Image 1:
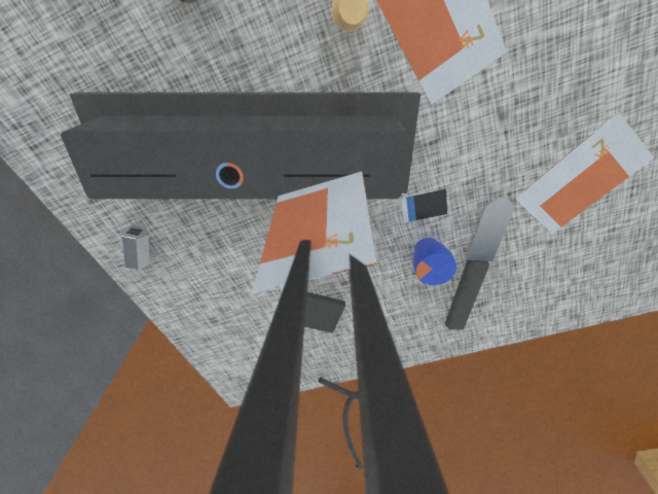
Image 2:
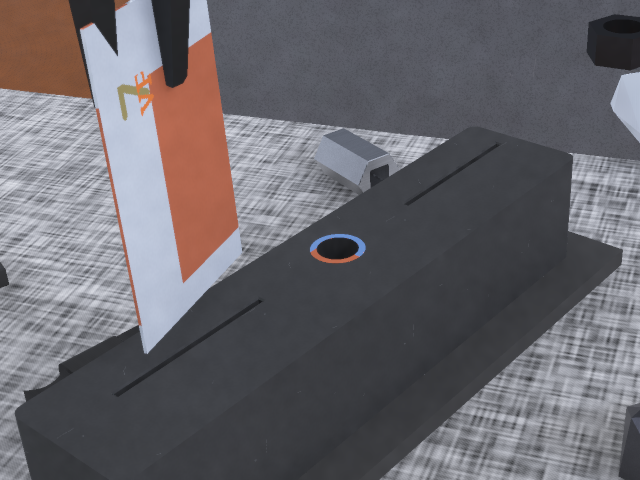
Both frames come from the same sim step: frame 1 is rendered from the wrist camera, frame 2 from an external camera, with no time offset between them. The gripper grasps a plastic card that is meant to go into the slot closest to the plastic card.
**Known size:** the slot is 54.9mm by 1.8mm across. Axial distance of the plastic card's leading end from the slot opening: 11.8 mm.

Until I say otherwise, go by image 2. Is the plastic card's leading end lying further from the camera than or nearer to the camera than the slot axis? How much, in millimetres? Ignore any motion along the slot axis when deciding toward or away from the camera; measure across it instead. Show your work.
Image 2: tip at (196, 300), slot at (192, 343)
Image 1: tip at (319, 184), slot at (326, 175)
Let g be the gap along the axis, d the offset away from image 2's camera, and s the offset to the right in image 2
s ≈ 2.9 mm
In image 2 it looks 11.7 mm out along the axis: 0.81 g + 0.58 d = 11.7
In image 1 it looks -4.5 mm across the axis (right is positive): -0.61 d - 0.79 s = -4.5
Solving: g = 11.9 mm, d = 3.6 mm
Answer: 3.6 mm further
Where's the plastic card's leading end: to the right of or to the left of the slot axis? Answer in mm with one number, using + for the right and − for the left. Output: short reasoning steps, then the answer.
Tip at (196, 300), slot at (192, 343)
Gap along the axis ≈ 11.8 mm
Pushed straight in, it lands at (201, 334)
Its miss has a component of 10.6 px to the right
Scale that way ≈ 3.62 px/mm
Offset = 10.6 / 3.62 = 2.9 mm
Answer: +2.9
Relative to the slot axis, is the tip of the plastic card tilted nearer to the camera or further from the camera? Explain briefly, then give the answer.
If it were straight, the plastic card would be seen about 57° from end-on
It's seen about 60° from end-on
Its back end leans 60 - 57 = 3° further from the camera, so its tip points nearer to the camera
Answer: nearer
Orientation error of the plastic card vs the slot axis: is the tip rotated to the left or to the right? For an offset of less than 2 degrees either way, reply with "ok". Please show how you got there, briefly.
Tip at (196, 300)
50 mm back along its center line: (168, 131)
If it were straight, that would be at (174, 135)
The difference has a component of 5.3 px to the left
At about 4.0 px/mm, that's 5.3 / 4.0 = 1.3 mm
Its back end leans asin(1.3 / 50) = 1° that way, so its tip points to the right
Answer: ok
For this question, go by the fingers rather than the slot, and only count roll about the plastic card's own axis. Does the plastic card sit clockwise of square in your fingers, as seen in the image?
No
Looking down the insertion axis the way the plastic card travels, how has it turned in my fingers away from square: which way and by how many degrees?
Counterclockwise, 18 degrees
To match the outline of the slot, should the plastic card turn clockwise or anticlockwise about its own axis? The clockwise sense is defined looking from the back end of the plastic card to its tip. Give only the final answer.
clockwise
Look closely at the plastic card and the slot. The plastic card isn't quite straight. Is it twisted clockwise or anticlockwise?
anticlockwise
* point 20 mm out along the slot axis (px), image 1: (326, 188)
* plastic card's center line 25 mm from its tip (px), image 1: (317, 204)
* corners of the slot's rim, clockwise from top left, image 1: (284, 174), (368, 174), (368, 177), (284, 177)
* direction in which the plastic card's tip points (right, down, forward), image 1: [0.01, -0.59, 0.80]
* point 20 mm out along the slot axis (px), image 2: (183, 283)
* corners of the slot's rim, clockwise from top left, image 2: (114, 391), (257, 298), (261, 300), (119, 394)
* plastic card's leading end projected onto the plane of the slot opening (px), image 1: (319, 177)
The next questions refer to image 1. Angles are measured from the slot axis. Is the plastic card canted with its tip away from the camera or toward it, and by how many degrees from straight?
Tip toward the camera, 3°
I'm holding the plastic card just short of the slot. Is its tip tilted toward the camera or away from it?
Toward the camera.
